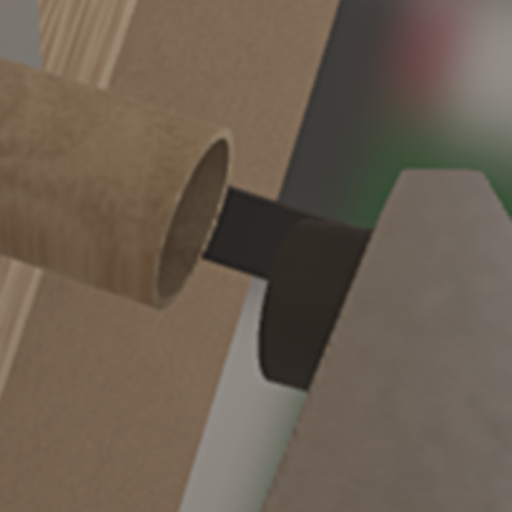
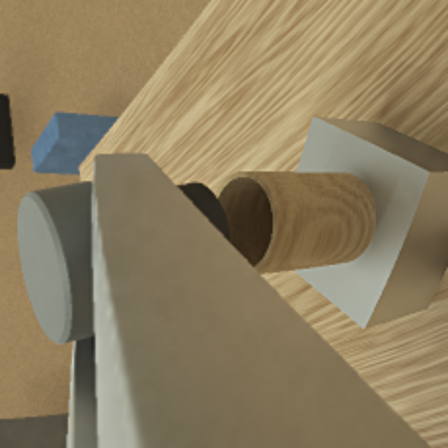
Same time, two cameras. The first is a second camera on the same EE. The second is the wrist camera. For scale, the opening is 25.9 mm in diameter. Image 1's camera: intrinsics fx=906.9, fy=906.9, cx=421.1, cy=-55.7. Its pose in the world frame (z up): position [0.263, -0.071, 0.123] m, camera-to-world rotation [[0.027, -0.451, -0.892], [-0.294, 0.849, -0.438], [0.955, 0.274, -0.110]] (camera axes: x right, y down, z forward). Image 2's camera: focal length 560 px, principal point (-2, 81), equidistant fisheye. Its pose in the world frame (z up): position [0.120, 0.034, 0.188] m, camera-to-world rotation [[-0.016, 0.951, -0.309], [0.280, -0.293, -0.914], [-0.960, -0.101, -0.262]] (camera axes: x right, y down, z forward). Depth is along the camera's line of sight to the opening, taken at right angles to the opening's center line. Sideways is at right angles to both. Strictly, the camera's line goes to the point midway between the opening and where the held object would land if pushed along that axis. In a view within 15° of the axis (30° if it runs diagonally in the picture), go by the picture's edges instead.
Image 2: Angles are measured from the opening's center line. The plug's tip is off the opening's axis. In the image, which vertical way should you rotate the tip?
Down

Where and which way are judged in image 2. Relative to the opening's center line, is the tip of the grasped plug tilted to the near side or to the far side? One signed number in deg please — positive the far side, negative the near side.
-5

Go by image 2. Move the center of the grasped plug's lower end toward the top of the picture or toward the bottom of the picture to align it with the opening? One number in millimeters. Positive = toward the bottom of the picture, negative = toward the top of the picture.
-0.9

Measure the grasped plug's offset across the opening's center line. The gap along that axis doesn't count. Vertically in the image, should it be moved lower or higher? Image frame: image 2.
Higher

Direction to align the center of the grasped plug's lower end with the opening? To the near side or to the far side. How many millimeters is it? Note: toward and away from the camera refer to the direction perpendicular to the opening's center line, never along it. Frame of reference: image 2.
7.2 mm to the far side

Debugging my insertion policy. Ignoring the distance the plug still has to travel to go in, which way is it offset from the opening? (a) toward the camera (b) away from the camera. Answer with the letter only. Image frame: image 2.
a
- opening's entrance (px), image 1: (195, 216)
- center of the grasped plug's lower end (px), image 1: (290, 298)
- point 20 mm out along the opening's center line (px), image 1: (313, 255)
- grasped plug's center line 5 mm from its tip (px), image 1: (320, 304)
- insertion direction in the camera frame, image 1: [-0.96, -0.27, 0.11]
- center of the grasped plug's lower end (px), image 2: (202, 228)
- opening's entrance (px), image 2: (241, 223)
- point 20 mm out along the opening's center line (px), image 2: (182, 225)
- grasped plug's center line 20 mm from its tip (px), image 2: (130, 248)
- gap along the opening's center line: 19.0 mm
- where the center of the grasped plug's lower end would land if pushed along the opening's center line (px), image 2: (258, 226)
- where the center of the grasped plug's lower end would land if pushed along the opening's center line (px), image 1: (175, 259)
